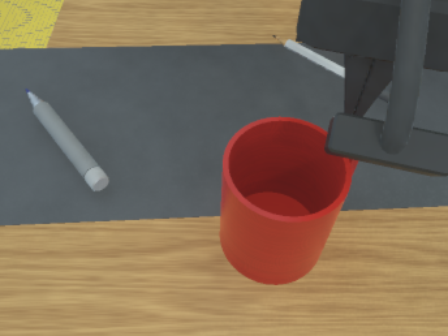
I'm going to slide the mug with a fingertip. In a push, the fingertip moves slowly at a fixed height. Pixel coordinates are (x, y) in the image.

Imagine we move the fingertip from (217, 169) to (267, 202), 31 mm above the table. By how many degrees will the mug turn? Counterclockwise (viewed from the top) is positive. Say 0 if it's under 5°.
0
